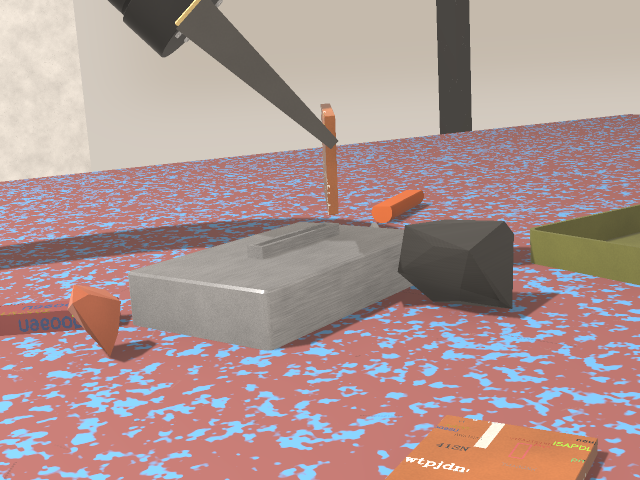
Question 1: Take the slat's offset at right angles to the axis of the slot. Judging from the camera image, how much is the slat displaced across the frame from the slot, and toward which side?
20.8 mm toward the right

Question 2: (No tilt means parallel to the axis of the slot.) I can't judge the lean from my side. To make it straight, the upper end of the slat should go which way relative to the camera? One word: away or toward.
away

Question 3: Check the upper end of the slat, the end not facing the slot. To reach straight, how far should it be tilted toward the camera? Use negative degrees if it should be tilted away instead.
-3°

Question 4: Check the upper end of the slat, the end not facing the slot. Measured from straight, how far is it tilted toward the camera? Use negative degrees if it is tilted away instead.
3°
